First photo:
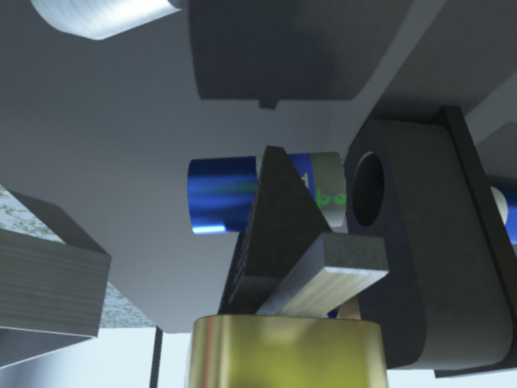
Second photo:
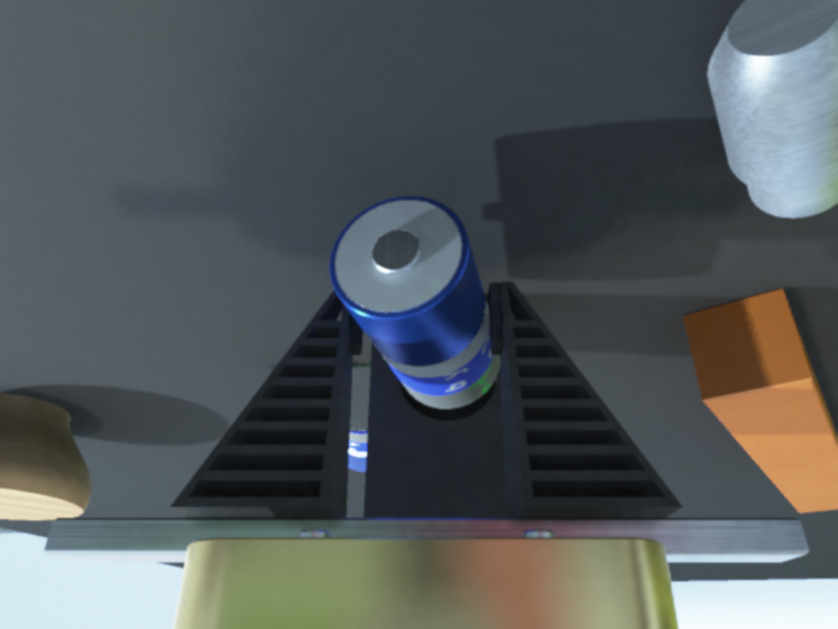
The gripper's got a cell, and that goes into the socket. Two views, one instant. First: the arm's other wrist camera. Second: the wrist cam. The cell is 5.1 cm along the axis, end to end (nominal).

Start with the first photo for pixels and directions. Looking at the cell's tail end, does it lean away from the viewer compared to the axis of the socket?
yes
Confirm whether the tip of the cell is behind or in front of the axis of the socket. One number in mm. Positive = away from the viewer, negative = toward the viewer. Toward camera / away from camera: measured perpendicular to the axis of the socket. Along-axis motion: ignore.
-1
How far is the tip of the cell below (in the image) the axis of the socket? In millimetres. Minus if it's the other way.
0
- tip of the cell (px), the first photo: (338, 188)
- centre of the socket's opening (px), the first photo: (366, 189)
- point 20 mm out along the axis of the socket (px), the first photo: (311, 185)
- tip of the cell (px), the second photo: (449, 359)
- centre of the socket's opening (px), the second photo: (447, 373)
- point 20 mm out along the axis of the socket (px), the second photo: (447, 340)
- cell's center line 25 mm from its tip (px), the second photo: (427, 315)
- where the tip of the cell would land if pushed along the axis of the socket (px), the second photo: (449, 376)
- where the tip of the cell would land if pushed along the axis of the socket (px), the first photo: (367, 190)
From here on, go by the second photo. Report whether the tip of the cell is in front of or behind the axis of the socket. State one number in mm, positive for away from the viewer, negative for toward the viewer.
-1
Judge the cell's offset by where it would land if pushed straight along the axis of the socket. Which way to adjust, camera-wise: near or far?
Far.
